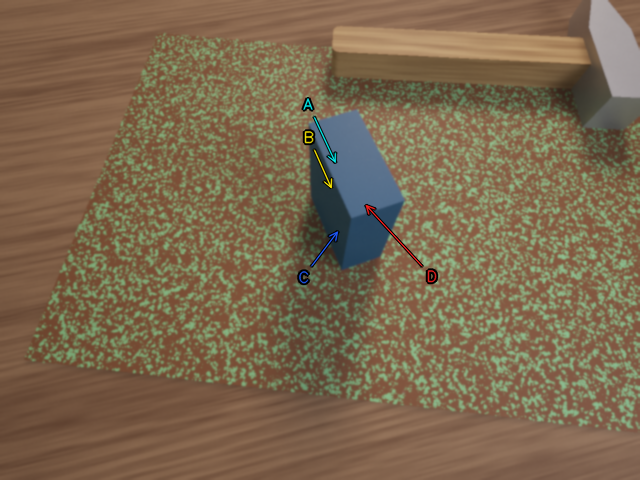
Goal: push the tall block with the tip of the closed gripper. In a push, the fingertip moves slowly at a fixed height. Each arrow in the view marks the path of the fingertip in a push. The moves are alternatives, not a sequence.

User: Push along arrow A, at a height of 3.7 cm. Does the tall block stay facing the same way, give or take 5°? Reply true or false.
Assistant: true

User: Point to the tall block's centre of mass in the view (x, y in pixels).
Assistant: [348, 197]

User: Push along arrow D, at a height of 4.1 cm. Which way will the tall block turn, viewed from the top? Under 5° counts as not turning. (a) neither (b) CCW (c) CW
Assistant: a
